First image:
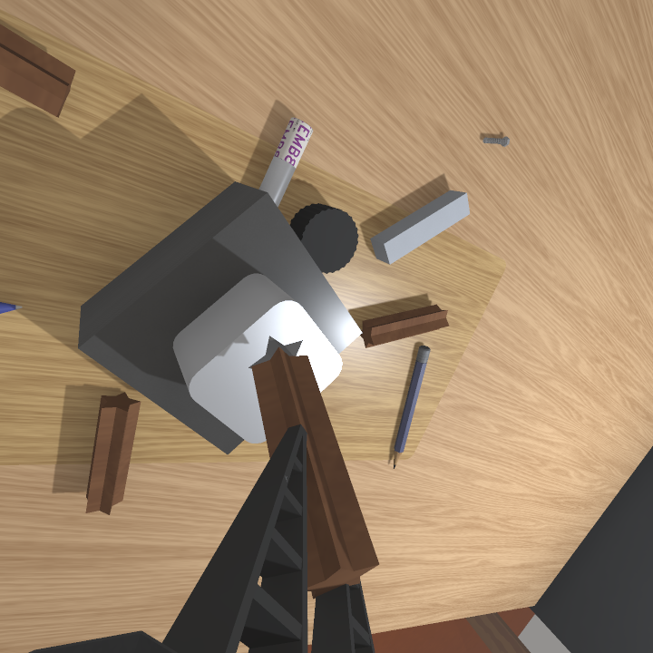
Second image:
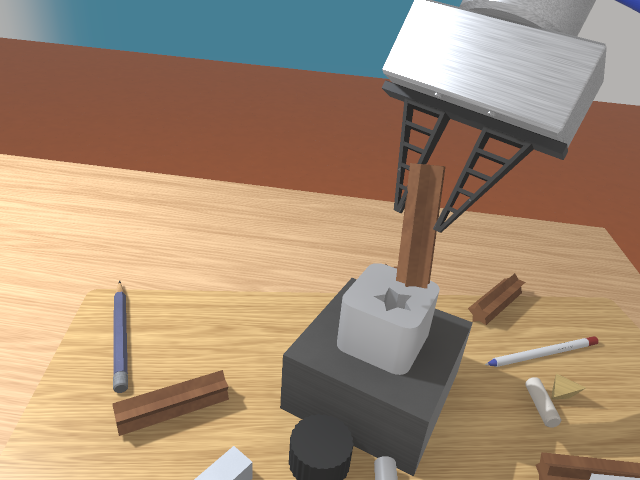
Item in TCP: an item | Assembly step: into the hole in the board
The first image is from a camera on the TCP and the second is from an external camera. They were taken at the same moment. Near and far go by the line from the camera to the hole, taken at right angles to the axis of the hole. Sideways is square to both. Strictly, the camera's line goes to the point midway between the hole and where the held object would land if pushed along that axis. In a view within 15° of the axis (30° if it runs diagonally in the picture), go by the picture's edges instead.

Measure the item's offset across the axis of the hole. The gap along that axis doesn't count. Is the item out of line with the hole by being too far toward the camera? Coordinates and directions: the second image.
Yes
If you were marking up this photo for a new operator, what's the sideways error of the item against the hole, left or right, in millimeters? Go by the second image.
Right, 10.3 mm
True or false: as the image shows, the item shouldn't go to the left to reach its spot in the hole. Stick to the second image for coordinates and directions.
False
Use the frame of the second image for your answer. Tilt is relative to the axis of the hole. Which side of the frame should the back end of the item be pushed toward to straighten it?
Right
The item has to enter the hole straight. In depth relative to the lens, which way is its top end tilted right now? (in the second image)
Away from the lens
